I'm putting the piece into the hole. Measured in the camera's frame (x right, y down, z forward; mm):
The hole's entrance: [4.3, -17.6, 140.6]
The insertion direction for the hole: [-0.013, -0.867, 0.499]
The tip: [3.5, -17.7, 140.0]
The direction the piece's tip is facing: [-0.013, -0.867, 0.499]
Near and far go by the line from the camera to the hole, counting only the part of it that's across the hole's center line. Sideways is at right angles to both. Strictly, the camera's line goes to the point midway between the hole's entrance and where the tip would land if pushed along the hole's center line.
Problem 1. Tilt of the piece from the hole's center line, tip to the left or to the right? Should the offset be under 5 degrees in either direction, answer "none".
none
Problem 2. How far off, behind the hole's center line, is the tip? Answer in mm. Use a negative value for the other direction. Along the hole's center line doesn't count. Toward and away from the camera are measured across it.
-1
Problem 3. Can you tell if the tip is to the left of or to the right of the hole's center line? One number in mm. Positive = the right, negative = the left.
-1
